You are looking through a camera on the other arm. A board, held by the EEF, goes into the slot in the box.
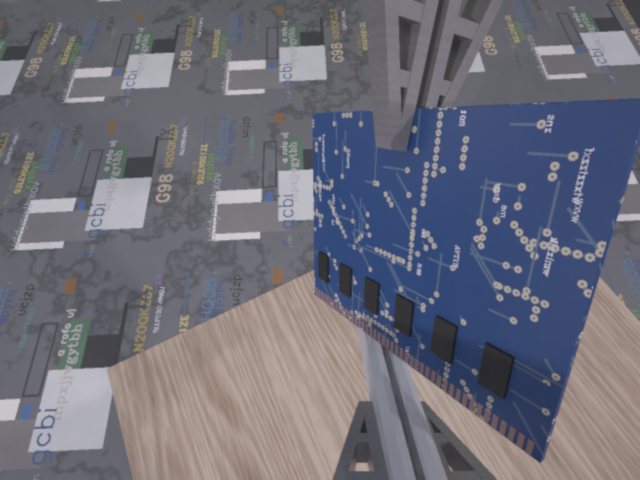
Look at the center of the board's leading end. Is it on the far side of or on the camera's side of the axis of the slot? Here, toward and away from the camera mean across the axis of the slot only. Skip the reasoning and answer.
far side
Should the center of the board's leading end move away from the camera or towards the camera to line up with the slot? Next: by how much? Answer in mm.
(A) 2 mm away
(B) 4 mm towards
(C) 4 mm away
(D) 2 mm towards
B
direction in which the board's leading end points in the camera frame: [0.00, 0.94, 0.35]
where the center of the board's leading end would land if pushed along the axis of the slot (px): (390, 366)
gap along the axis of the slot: 6 mm
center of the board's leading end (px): (391, 350)
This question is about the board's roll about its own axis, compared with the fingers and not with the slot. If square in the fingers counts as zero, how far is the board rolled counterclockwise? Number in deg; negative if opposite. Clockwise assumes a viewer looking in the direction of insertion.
7
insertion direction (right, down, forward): [0.00, 0.94, 0.35]
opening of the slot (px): (392, 374)
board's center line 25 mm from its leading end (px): (397, 277)
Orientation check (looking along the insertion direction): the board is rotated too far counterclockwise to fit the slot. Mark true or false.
True
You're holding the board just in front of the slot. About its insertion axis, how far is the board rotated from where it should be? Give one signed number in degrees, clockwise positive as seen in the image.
-33°
